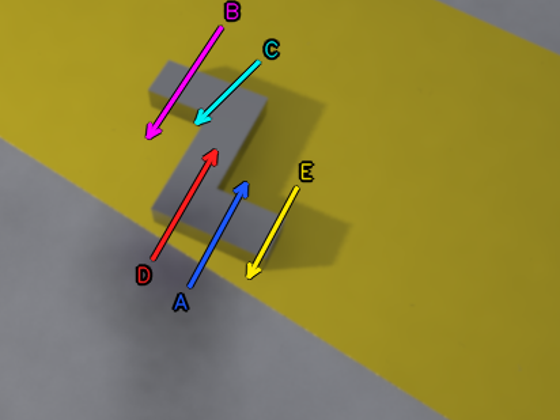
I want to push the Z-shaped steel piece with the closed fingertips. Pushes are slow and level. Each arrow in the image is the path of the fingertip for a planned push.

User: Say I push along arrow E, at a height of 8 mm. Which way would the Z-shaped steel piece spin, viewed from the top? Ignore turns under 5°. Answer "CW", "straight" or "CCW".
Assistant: CW
